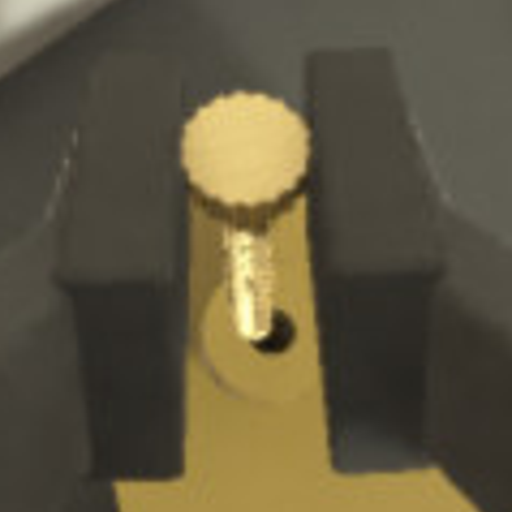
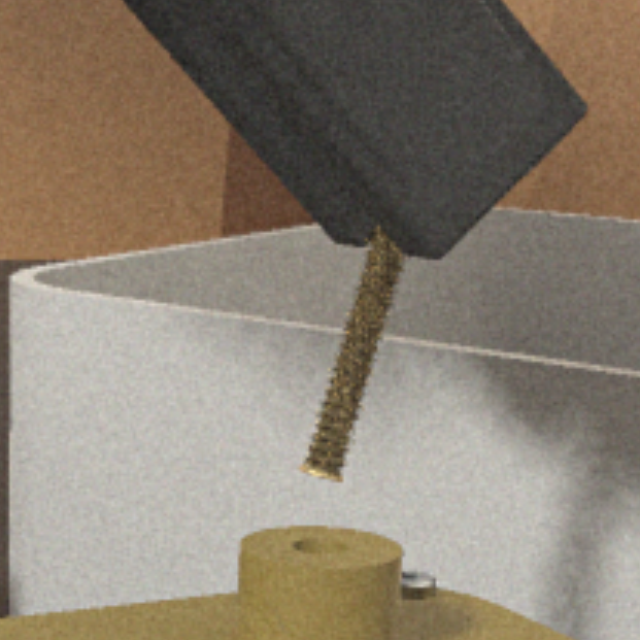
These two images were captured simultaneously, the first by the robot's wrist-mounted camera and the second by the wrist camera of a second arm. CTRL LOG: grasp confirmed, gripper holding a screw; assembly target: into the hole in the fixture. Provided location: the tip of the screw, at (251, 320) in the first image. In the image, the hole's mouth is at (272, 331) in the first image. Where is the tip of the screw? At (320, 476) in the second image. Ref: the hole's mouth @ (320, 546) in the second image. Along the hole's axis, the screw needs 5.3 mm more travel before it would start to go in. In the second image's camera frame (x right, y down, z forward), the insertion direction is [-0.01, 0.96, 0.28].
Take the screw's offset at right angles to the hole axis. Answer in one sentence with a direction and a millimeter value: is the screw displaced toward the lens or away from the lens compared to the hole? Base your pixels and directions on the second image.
It is displaced 2.4 mm away from the lens.

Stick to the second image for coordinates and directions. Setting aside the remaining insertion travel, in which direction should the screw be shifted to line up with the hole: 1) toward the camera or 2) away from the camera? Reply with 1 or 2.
1

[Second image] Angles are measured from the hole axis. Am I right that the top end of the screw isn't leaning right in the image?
No

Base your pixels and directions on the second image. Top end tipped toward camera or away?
away
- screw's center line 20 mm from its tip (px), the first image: (247, 223)
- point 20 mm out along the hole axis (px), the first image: (292, 304)
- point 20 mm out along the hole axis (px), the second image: (332, 302)
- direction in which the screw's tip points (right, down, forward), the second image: [-0.27, 0.95, 0.14]
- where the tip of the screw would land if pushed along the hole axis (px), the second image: (317, 538)
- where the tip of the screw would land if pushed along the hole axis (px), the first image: (247, 327)

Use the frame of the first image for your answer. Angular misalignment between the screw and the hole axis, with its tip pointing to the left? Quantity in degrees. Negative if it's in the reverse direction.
-5

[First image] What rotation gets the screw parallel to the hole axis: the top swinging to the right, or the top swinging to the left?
right
